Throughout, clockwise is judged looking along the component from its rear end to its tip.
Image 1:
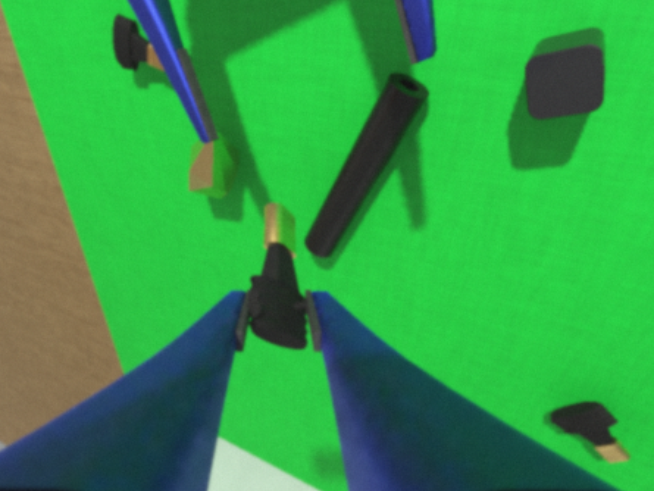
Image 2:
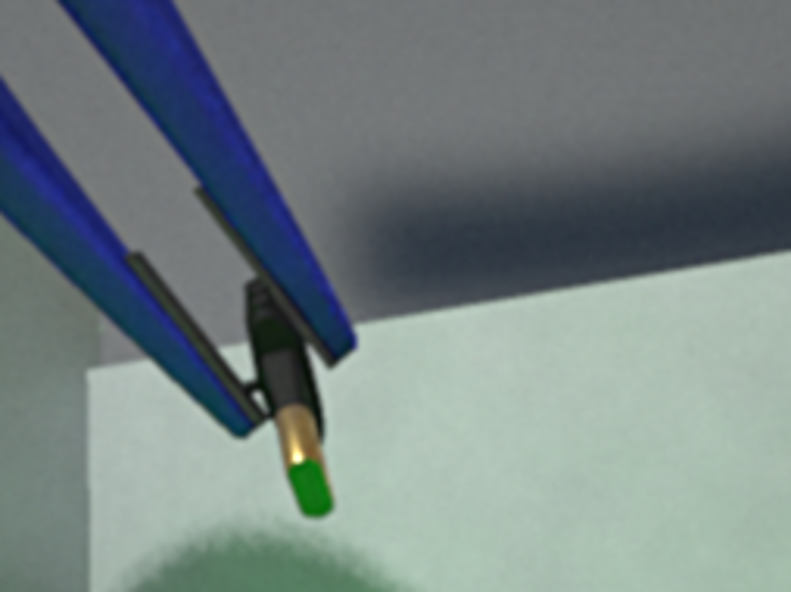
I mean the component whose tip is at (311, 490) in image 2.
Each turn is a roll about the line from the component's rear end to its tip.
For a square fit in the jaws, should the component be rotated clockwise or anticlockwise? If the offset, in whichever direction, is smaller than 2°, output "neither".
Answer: clockwise
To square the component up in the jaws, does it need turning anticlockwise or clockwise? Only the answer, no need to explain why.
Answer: clockwise
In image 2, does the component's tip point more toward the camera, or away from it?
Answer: toward
